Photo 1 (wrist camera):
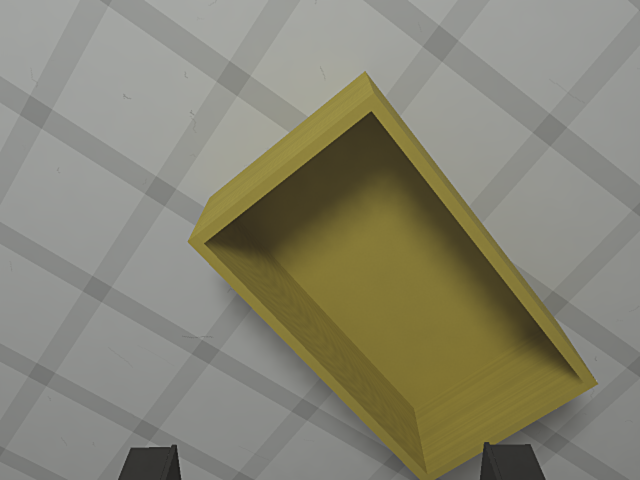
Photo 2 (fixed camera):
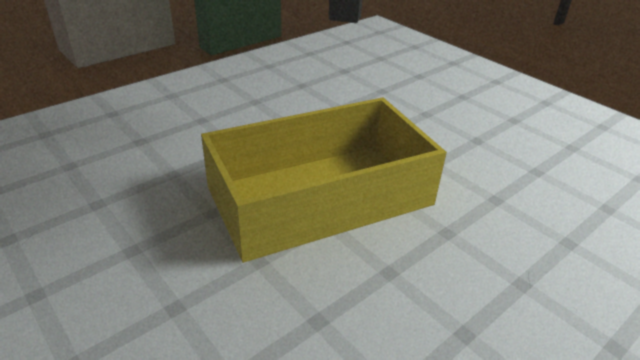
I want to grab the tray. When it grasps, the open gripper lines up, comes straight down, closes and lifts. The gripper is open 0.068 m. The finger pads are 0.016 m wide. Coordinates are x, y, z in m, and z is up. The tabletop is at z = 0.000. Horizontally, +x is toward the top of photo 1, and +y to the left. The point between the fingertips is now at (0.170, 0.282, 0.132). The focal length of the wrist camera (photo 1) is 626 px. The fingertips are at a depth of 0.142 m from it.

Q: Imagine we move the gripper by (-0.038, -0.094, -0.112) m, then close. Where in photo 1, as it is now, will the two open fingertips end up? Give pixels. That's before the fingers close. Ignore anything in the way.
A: (471, 345) and (636, 343)

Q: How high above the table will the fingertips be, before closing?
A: 0.020 m

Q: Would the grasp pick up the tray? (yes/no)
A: yes
